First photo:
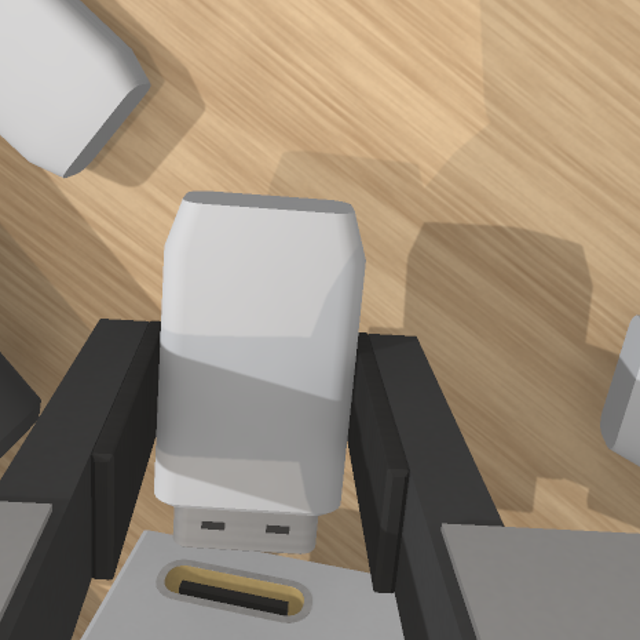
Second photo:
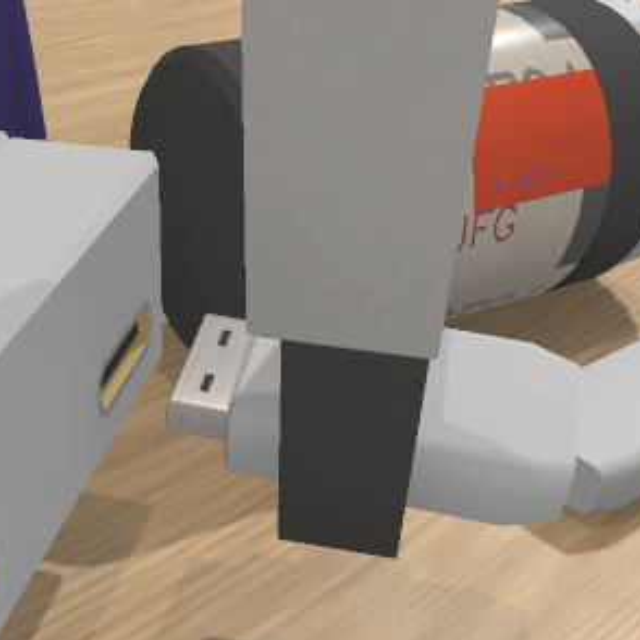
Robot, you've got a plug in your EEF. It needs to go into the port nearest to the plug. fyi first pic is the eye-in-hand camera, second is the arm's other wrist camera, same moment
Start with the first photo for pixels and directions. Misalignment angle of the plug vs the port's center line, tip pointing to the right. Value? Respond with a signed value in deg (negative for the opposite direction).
-1
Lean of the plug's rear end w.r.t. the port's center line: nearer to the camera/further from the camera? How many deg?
further, 3°
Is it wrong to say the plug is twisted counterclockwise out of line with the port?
No
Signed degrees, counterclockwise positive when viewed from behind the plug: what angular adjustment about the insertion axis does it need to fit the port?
-12
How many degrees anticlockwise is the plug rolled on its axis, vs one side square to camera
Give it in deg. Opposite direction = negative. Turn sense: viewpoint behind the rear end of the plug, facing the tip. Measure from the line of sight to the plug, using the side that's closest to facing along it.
0
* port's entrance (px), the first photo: [233, 589]
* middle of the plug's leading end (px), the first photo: [244, 539]
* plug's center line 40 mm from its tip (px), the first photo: [265, 257]
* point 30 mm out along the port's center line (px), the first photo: [244, 396]
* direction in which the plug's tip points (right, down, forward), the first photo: [-0.08, 0.97, 0.21]
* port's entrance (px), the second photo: [126, 356]
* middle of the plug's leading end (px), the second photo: [187, 369]
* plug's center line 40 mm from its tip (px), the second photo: [507, 430]
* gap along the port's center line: 8.5 mm
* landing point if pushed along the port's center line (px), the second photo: [123, 360]
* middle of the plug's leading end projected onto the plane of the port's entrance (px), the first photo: [241, 591]
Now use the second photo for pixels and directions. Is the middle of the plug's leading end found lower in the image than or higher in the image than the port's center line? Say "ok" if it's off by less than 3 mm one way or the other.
ok
